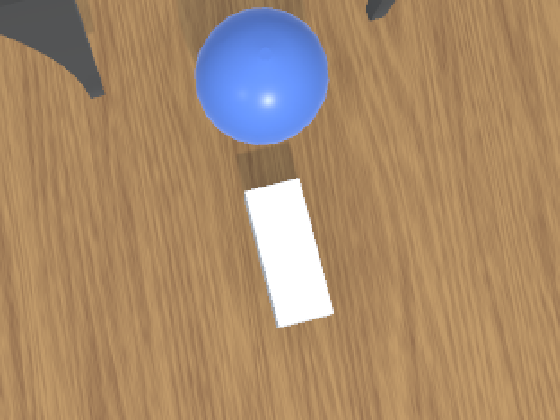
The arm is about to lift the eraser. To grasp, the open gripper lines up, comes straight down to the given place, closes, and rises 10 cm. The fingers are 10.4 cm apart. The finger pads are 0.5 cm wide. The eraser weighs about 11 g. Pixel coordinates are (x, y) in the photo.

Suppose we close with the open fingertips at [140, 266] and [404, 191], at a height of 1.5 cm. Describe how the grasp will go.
The fingers miss it, and close on air.
